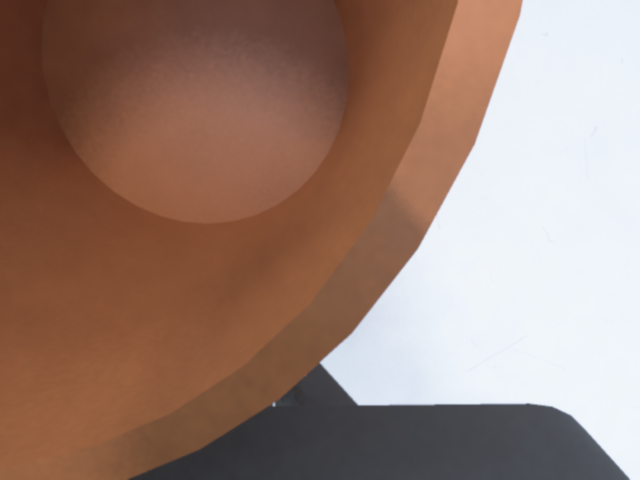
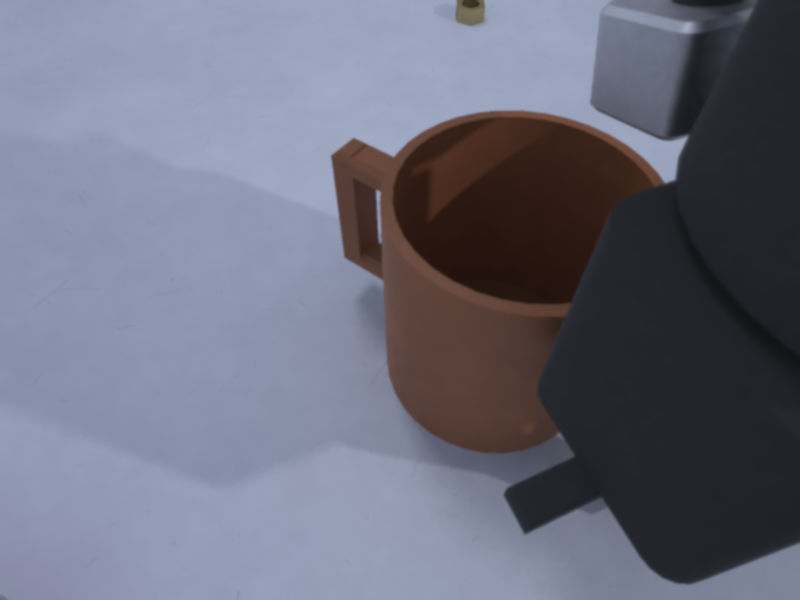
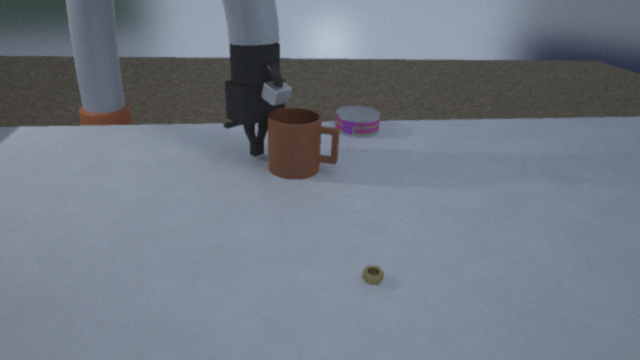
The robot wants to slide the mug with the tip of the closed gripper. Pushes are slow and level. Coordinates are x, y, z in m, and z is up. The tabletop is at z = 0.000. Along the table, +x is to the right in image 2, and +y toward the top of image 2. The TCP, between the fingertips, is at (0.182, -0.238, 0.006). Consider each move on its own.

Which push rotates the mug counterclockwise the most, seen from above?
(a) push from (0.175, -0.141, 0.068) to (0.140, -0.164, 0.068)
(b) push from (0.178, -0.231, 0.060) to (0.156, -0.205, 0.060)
(a)

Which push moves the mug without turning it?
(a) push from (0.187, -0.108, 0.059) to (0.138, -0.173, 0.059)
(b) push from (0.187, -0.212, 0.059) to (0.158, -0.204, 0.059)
(a)
